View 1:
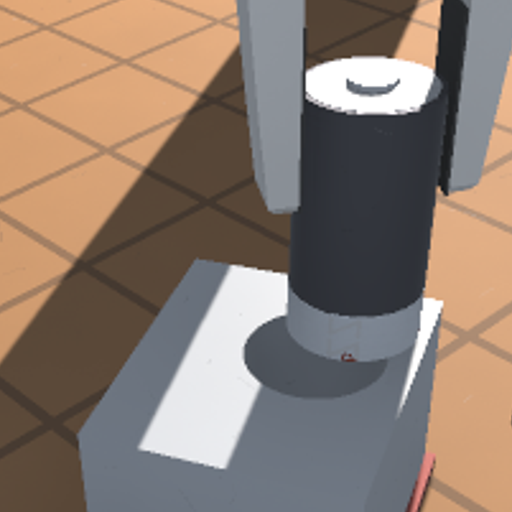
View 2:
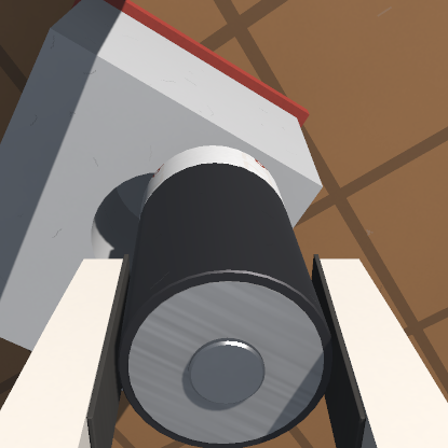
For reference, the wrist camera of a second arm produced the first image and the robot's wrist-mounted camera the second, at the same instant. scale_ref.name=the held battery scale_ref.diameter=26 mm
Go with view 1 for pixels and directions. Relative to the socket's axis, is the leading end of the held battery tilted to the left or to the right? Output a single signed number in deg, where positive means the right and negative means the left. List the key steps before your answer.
Leading end at (352, 325)
50 mm back along its center line: (372, 83)
If it were straight, that would be at (367, 90)
The difference has a component of 5.0 px to the right
At about 5.92 px/mm, that's 5.0 / 5.92 = 0.8 mm
Its rear end leans asin(0.8 / 50) = 1° that way, so its leading end points to the left
Final answer: -1
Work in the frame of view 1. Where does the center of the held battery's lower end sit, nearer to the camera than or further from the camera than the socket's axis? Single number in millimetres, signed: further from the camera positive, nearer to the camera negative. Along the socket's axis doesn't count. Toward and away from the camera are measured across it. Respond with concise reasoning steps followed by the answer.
View 1: leading end at (352, 325), socket at (315, 353)
View 2: leading end at (211, 214), socket at (164, 242)
Let g be the gap along the axis, d the offset away from view 1's camera, and s the offset to the right in view 1
s ≈ 6.9 mm
In view 1 it looks 5.7 mm out along the axis: 0.79 g + 0.61 d - 0.01 s = 5.7
In view 2 it looks -6.2 mm out along the axis: 0.45 g - 0.88 d + 0.12 s = -6.2
Solving: g = 0.8 mm, d = 8.4 mm
Final answer: 8.4
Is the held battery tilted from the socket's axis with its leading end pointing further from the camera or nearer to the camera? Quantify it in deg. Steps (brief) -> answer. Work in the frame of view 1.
If it were straight, the held battery would be seen about 54° from end-on
It's seen about 57° from end-on
Its rear end leans 57 - 54 = 3° further from the camera, so its leading end points nearer to the camera
Final answer: 3 degrees nearer
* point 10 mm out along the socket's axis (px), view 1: (316, 311)
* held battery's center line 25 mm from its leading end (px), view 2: (217, 275)
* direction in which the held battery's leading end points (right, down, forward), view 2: [-0.03, -0.49, 0.87]
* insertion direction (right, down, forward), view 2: [0.00, -0.54, 0.84]
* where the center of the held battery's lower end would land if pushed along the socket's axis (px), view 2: (211, 212)
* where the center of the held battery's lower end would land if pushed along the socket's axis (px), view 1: (352, 328)
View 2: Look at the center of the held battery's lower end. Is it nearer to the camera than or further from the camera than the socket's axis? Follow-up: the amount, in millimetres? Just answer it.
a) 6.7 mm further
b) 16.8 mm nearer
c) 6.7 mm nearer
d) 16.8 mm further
c
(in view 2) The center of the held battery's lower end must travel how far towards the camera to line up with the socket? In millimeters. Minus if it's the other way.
-6.7
